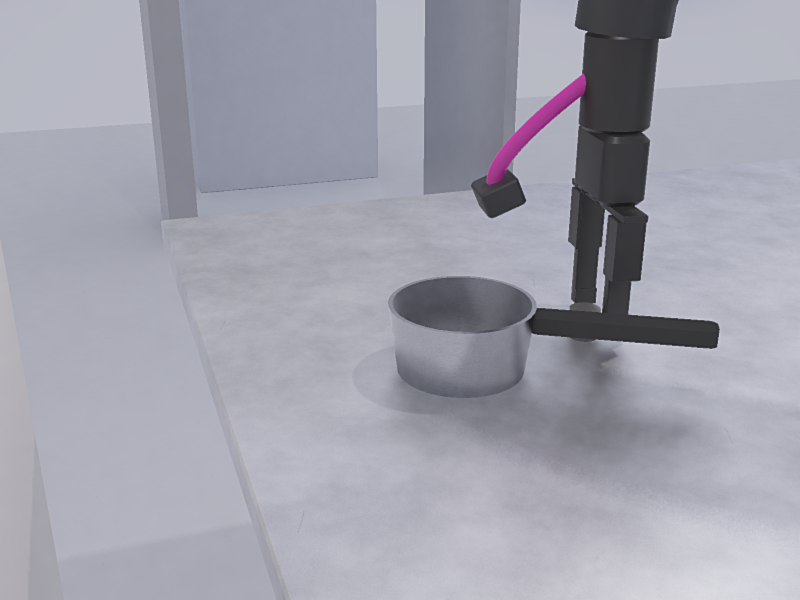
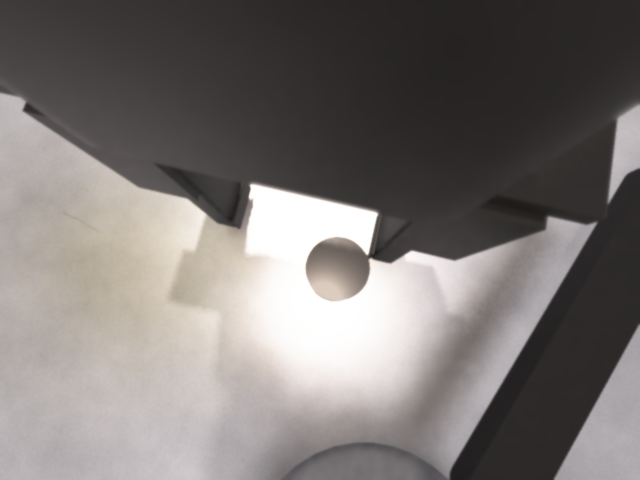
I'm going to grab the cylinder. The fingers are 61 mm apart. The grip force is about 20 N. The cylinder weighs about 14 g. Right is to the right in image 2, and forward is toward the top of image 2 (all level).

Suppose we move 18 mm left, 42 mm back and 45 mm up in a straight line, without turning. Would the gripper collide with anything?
Yes
